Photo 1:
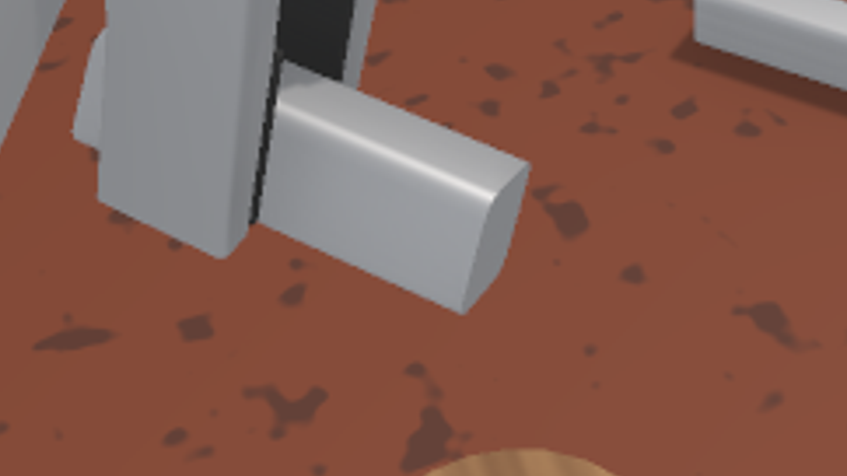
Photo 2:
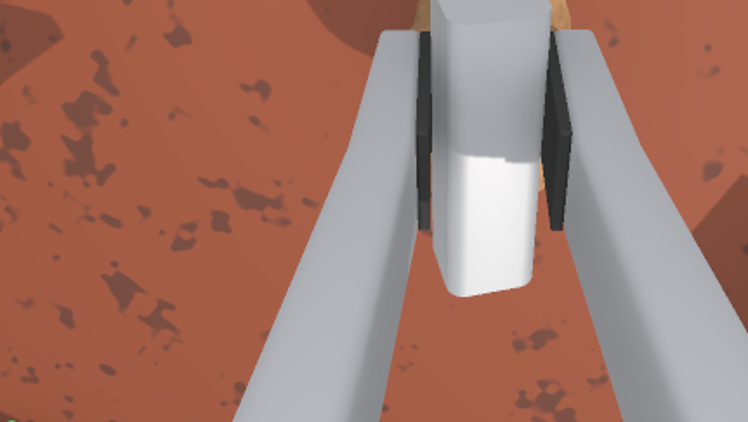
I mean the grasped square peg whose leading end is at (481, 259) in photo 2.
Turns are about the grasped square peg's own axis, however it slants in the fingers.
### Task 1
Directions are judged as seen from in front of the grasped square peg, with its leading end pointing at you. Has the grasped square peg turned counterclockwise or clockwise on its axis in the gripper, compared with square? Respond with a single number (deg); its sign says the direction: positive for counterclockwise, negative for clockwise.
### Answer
-14.1
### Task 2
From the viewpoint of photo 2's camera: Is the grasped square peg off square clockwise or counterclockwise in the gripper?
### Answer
Counterclockwise
